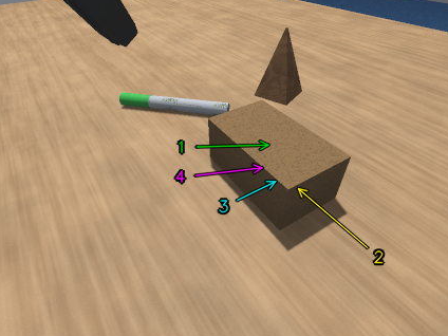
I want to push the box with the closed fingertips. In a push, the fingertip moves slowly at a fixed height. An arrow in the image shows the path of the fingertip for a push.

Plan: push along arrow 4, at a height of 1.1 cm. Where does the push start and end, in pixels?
From [195, 175] to [262, 167]

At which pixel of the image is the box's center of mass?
[269, 156]

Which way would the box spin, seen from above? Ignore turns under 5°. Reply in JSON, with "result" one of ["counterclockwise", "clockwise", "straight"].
{"result": "straight"}
